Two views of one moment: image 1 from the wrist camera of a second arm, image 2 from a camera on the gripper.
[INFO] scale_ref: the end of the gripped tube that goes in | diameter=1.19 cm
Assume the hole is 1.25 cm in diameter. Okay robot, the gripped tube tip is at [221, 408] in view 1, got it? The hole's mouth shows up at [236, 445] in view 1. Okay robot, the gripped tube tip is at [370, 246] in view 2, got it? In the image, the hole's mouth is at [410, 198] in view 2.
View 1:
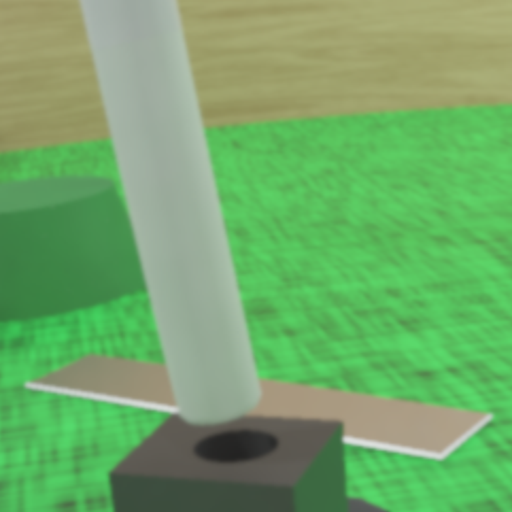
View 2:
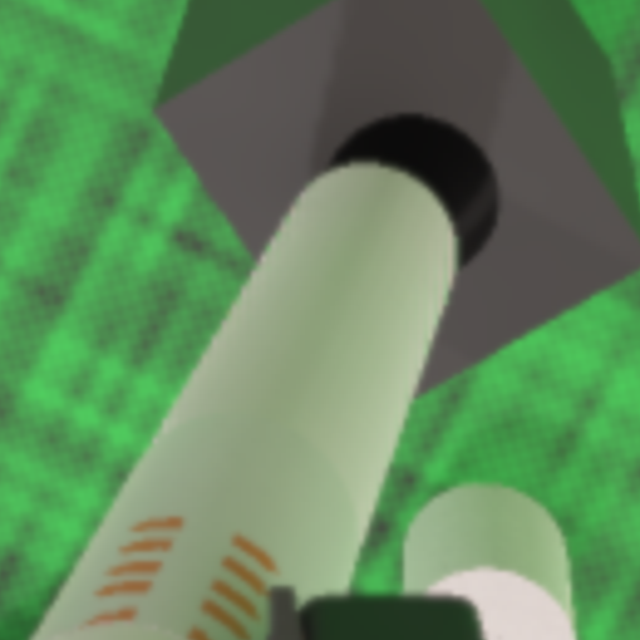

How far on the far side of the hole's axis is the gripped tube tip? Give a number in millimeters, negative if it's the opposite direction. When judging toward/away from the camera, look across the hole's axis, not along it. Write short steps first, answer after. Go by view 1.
View 1: tip at [221, 408], hole at [236, 445]
View 2: tip at [370, 246], hole at [410, 198]
Let g be the gap along the axis, d the offset away from view 1's camera, and s the offset to the right in view 1
s ≈ -1.6 mm
In view 1 it looks 5.4 mm out along the axis: 0.93 g + 0.38 d = 5.4
In view 2 it looks 3.4 mm out along the axis: 0.33 g - 0.8 d + 0.51 s = 3.4
Solving: g = 6.8 mm, d = -2.5 mm
=> -2.5
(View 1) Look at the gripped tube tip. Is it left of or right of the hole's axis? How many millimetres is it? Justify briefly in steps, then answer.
Tip at [221, 408], hole at [236, 445]
Gap along the axis ≈ 6.8 mm
Pushed straight in, it lands at [225, 453]
Its miss has a component of 11.0 px left
Scale that way ≈ 6.93 px/mm
Offset = 11.0 / 6.93 = 1.6 mm
=> left, 1.6 mm
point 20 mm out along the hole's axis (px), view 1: [224, 313]
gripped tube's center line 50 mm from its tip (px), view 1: [141, 58]
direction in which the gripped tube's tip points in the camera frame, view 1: [0.18, 0.89, 0.43]
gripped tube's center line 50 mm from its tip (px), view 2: [248, 509]
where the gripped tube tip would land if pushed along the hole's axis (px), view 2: [372, 212]
